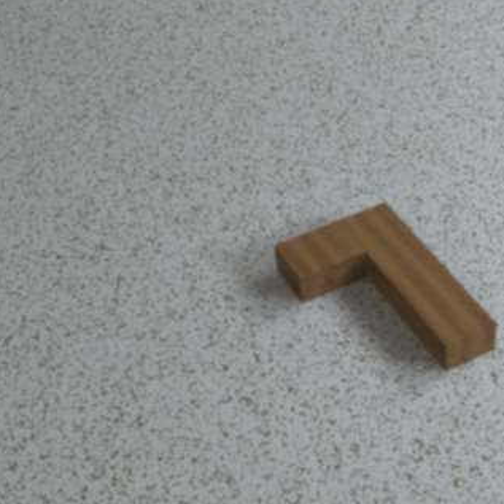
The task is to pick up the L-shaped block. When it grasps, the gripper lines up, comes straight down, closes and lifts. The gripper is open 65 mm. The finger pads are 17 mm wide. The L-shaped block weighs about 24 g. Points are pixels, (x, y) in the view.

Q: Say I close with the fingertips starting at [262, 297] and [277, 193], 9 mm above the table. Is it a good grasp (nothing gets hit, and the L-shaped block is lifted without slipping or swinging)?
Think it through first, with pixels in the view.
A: Way in: clear.
The fingers overlap it by 5 mm from their tips.
They only catch its edge, so the first finger pushes it aside.
Answer: No.
